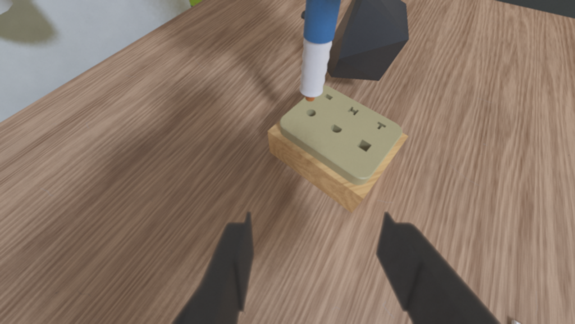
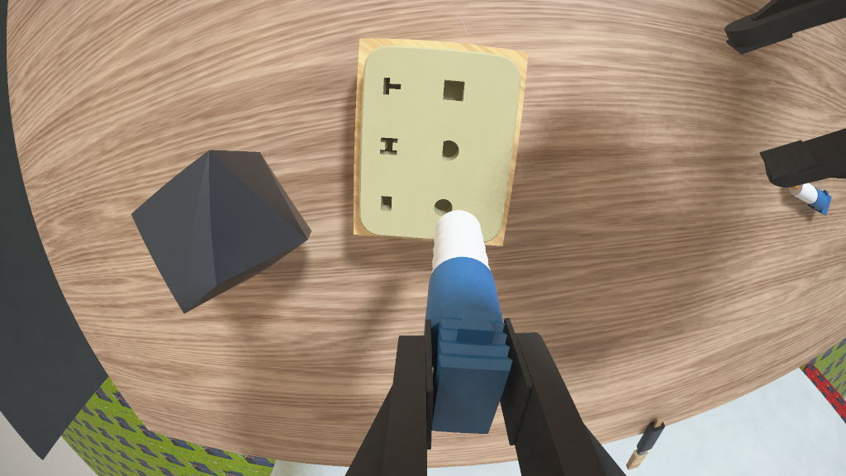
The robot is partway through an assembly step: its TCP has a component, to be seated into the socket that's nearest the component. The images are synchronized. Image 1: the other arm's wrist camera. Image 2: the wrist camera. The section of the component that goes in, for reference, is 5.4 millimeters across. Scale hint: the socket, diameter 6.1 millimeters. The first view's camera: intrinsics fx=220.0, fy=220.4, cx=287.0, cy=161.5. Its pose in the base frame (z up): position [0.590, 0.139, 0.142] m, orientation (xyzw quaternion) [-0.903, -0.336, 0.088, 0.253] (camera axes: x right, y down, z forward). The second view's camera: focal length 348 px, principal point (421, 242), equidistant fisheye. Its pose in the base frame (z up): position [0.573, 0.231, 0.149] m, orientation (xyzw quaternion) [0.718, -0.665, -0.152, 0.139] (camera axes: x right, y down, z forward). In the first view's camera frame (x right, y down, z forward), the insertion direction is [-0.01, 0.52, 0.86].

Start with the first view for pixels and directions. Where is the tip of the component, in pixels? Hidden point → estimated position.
(309, 98)
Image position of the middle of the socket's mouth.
(311, 112)
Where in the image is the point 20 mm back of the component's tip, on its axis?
(314, 66)
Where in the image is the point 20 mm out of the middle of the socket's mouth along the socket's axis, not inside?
(314, 87)
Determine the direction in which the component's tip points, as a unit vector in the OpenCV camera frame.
[-0.02, 0.55, 0.84]
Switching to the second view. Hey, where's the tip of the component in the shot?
(457, 223)
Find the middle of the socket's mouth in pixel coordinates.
(443, 207)
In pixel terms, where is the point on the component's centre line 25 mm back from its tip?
(460, 263)
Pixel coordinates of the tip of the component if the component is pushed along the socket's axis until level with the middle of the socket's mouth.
(454, 208)
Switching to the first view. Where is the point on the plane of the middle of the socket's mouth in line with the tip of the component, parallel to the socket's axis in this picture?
(307, 116)
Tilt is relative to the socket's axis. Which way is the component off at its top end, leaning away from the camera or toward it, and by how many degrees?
Away from the camera, 2.2°
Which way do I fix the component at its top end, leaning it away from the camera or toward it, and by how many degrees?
Toward the camera, 2.2°
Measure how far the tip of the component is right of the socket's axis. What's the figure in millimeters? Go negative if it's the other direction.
-1.9
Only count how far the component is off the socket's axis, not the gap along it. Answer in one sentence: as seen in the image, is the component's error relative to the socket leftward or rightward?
Its error is leftward.
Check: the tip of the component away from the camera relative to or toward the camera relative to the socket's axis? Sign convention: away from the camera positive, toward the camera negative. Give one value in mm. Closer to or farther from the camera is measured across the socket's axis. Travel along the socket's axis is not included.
-3.4
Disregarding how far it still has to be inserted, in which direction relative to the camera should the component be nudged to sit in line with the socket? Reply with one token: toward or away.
away
